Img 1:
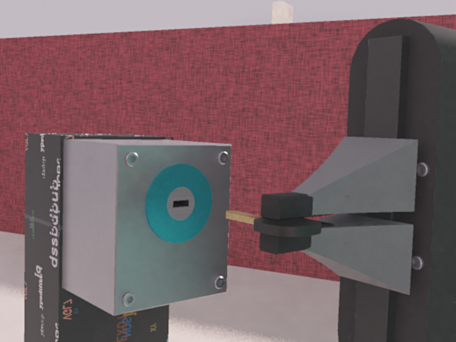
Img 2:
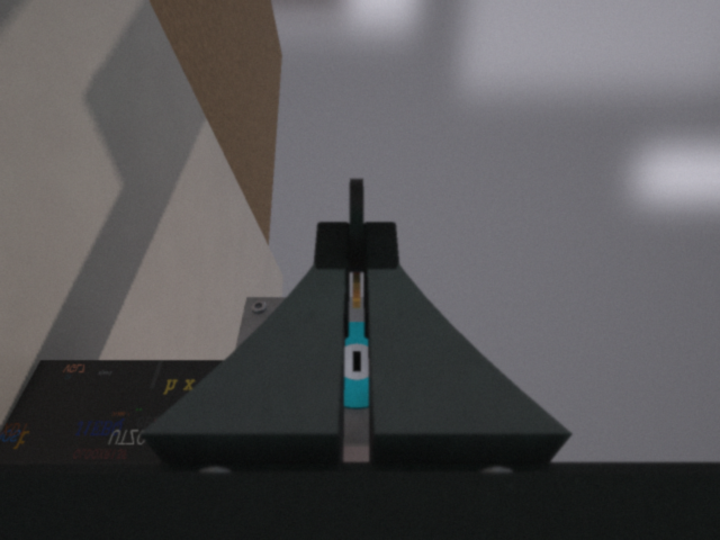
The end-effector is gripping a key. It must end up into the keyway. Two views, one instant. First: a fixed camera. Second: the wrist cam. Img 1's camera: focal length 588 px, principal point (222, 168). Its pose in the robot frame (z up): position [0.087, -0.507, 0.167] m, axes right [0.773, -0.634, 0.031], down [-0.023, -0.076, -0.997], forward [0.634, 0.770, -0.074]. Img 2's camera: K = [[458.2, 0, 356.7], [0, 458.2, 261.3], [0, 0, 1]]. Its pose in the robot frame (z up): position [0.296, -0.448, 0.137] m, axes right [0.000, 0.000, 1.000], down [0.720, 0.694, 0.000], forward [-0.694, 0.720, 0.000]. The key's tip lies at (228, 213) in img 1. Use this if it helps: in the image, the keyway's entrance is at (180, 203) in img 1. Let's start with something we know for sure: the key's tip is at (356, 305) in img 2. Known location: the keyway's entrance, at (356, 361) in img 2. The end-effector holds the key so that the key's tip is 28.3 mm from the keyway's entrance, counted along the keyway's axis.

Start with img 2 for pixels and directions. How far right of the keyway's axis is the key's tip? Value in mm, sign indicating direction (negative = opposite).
0.0
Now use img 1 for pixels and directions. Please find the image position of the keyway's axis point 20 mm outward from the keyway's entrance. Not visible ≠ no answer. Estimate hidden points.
(213, 210)
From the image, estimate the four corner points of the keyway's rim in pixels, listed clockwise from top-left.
(172, 200), (188, 199), (188, 206), (172, 207)
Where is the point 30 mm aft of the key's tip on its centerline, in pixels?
(289, 226)
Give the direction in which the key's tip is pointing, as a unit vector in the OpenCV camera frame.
[-0.63, -0.08, 0.77]
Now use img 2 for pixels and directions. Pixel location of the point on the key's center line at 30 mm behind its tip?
(356, 222)
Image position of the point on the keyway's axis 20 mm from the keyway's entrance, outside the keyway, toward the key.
(356, 323)
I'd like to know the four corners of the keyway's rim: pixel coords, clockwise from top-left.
(352, 351), (360, 351), (360, 371), (352, 371)
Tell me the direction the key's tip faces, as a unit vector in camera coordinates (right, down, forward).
[0.00, 0.69, 0.72]
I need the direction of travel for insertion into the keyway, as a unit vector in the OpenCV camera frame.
[0.00, 0.69, 0.72]
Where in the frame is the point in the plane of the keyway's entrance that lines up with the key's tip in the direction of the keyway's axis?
(356, 361)
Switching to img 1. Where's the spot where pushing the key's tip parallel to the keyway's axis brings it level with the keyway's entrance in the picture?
(181, 203)
